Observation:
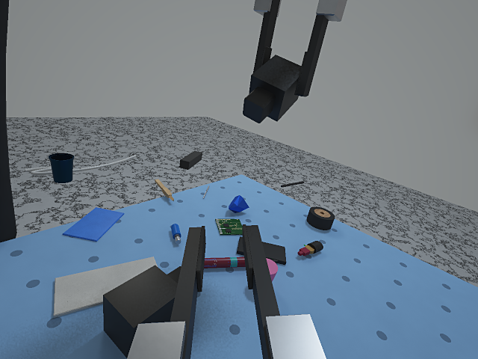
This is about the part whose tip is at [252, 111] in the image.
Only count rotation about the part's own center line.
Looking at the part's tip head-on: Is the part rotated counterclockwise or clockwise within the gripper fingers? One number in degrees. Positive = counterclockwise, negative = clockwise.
-15
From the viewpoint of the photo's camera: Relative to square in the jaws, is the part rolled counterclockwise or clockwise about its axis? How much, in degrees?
clockwise, 15°
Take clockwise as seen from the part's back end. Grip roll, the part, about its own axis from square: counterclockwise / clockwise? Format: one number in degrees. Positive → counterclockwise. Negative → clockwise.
15
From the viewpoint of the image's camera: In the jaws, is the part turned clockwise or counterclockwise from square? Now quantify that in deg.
clockwise, 15°
